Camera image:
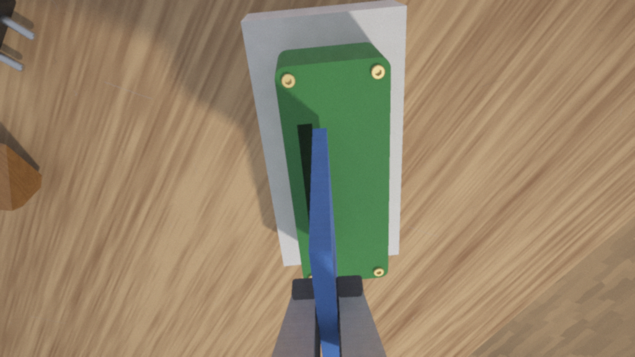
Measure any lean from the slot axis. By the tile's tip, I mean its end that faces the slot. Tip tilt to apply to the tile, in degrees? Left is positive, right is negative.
+3.5°

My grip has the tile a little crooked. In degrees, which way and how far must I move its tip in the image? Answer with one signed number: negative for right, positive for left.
3.5°

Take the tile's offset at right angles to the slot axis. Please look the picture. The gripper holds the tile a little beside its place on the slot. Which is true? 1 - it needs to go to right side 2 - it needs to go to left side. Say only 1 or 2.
2

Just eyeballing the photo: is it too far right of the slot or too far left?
It's too far right.

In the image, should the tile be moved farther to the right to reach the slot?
No

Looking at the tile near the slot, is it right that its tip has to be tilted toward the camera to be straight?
No
